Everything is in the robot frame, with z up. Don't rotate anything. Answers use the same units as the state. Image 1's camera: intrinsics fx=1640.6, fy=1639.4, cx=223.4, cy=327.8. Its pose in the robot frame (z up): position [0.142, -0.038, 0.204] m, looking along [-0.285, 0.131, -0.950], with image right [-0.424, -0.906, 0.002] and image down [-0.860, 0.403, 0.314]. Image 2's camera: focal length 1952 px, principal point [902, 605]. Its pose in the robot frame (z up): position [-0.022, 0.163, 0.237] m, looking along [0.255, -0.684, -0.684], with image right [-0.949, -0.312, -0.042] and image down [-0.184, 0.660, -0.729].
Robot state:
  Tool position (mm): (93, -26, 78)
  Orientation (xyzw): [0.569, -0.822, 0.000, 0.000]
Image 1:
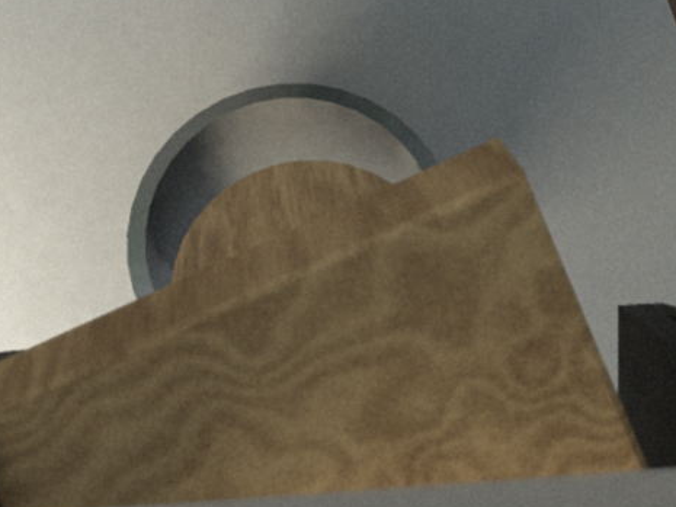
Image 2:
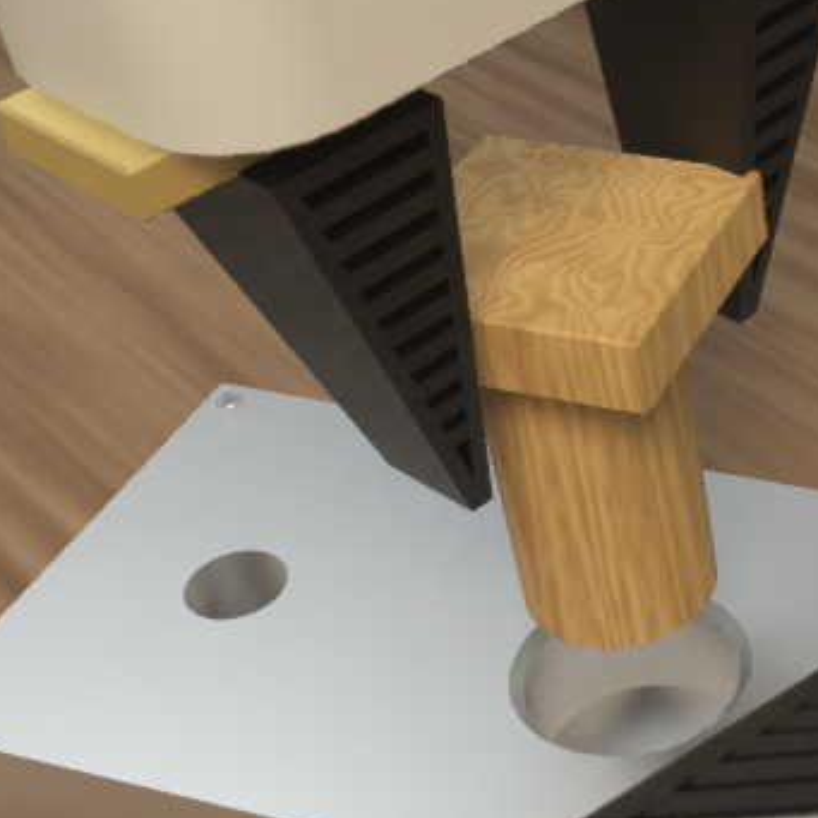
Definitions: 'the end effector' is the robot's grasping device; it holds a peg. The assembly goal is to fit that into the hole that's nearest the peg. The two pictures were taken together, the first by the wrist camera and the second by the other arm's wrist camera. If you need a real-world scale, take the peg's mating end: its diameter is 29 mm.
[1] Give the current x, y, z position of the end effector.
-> (93, -26, 78)

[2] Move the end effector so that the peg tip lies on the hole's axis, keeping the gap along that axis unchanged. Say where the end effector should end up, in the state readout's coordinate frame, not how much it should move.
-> (94, -25, 78)
